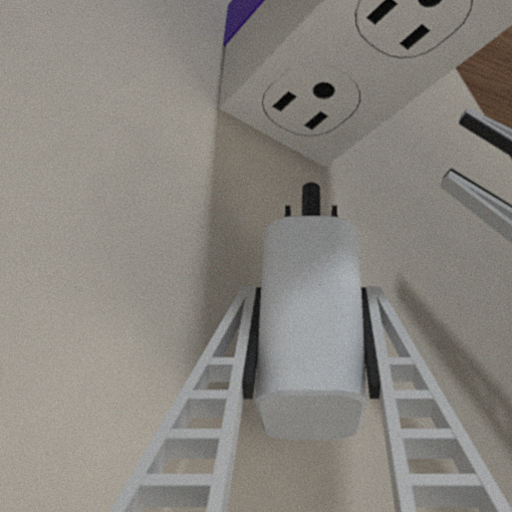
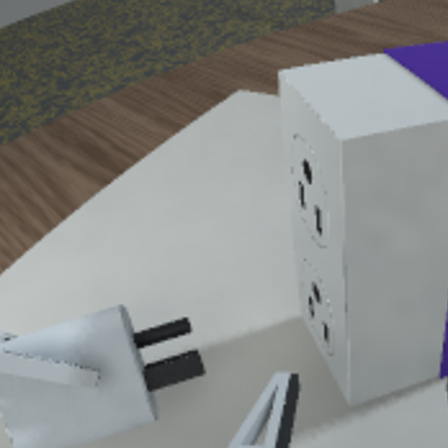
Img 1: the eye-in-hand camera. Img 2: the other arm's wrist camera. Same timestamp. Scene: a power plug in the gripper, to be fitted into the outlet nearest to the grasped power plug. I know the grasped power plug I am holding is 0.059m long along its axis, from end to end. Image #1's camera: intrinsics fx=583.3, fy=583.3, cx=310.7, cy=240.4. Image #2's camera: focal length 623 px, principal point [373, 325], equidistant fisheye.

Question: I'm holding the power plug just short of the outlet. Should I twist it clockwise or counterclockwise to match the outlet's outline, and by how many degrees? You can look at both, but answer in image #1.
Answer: Clockwise, 40.0 degrees.
